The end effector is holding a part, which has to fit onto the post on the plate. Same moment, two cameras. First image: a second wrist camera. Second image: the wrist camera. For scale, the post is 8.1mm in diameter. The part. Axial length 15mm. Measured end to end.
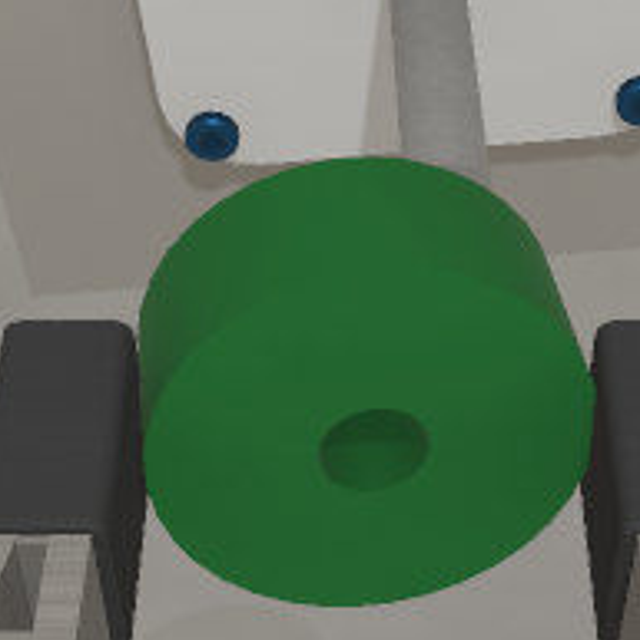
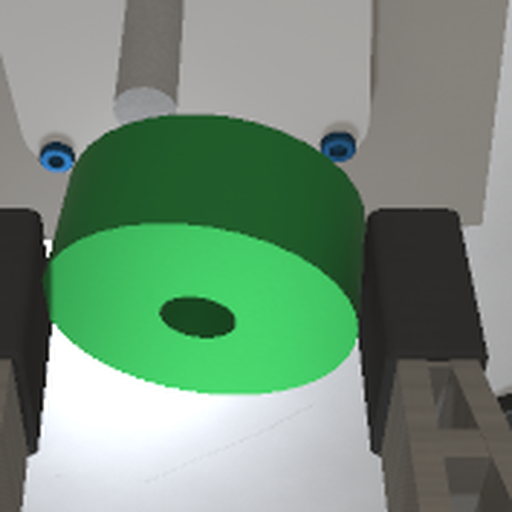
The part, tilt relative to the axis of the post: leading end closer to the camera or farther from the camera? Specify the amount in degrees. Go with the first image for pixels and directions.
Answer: Farther, 5 deg
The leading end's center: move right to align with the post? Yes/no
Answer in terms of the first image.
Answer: Yes
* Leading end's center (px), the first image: [348, 329]
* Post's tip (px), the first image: [448, 197]
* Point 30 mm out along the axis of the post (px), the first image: [473, 448]
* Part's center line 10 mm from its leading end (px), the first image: [365, 409]
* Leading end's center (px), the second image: [215, 210]
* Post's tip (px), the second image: [145, 110]
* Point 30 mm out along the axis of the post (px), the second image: [127, 298]
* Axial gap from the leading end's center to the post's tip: 17 mm
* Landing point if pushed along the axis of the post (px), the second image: [218, 112]
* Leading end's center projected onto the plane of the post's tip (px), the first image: [344, 199]
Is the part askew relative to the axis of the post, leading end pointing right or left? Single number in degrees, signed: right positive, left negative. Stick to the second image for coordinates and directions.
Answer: 6
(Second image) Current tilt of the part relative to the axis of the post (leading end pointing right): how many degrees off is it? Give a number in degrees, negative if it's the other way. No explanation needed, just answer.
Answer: 6
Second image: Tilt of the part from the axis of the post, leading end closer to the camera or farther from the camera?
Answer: Closer
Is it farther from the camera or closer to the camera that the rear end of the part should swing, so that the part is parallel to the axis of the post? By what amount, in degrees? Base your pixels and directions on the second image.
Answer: Closer, 6 deg
